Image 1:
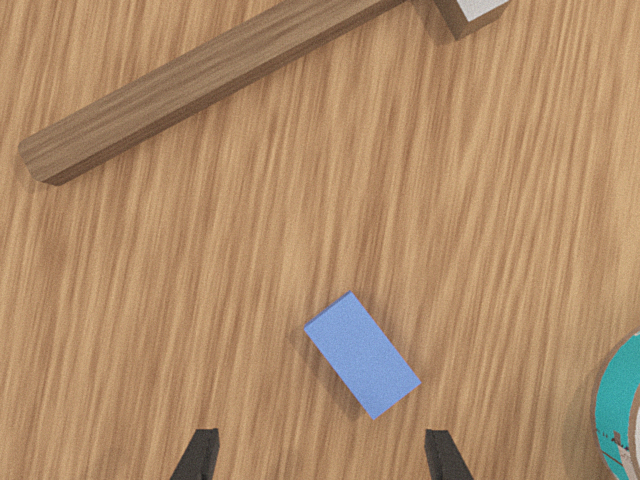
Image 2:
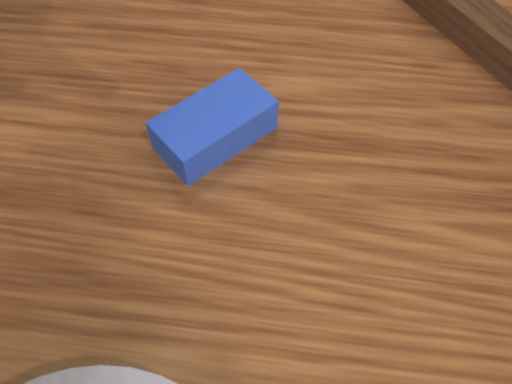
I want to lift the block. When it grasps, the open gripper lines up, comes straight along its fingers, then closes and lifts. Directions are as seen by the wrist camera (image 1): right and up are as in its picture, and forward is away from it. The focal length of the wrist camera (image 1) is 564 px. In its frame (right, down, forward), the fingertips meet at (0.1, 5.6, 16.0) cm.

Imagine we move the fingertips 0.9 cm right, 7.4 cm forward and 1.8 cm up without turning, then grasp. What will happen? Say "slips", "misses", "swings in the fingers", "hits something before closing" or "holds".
holds

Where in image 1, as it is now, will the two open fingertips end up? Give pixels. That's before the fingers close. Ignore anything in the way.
(272, 329) and (412, 330)

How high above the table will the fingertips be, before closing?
0.8 cm
